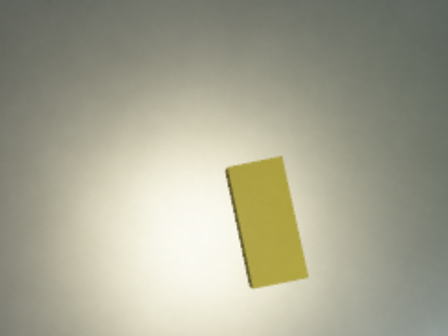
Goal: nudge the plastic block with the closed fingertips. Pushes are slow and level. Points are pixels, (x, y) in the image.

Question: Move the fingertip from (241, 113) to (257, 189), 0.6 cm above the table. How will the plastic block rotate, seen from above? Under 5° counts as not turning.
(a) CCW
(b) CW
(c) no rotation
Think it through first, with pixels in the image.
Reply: In the image, it goes mostly down.
The center of mass is at (265, 222).
The push's line passes through the center of mass.
Pushing down, through the center of mass, slides it with almost no turn.
Answer: c
